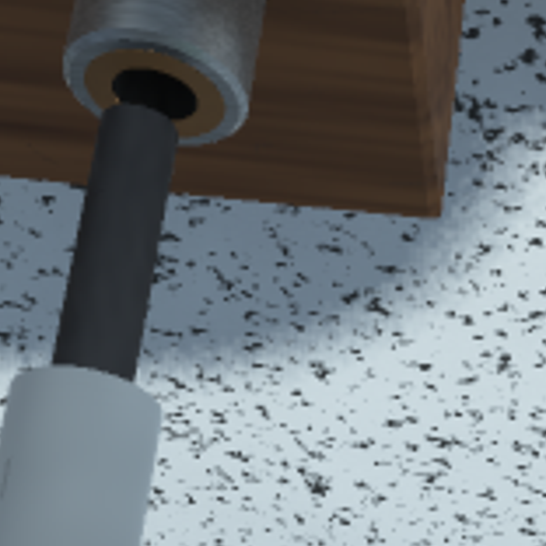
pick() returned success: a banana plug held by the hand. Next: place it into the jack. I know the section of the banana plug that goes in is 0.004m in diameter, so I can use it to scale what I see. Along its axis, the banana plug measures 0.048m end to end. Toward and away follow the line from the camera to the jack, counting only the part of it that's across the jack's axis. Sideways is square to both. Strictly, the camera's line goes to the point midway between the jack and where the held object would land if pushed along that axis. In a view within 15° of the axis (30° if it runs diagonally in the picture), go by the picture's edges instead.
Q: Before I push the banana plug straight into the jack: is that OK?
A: Yes. It's lined up and straight, so guide it straight in.
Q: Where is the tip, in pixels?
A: (141, 119)
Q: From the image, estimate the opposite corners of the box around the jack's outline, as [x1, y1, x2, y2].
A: [112, 67, 198, 120]
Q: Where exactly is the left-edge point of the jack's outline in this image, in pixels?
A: (112, 82)
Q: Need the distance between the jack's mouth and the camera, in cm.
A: 11.4 cm
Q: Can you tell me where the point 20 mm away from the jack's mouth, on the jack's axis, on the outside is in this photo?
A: (97, 405)
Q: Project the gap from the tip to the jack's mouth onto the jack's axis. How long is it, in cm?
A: 0.22 cm
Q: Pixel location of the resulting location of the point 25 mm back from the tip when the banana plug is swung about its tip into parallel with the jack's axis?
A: (64, 524)
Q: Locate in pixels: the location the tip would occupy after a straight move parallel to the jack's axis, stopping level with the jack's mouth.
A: (147, 86)
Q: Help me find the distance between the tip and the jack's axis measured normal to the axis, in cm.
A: 0.07 cm
